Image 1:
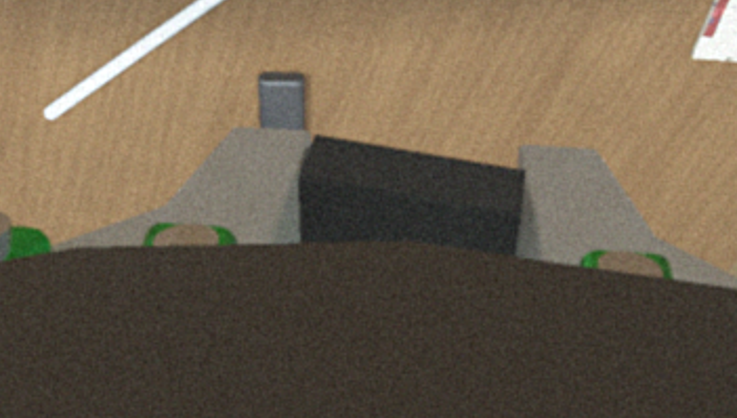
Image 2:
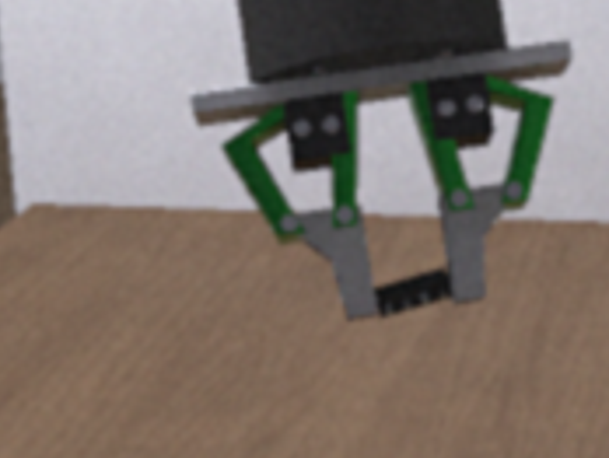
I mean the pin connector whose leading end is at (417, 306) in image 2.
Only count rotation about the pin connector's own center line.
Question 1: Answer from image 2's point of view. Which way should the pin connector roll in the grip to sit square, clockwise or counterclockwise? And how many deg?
clockwise, 8°

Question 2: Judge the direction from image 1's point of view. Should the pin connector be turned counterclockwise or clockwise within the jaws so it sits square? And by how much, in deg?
counterclockwise, 8°
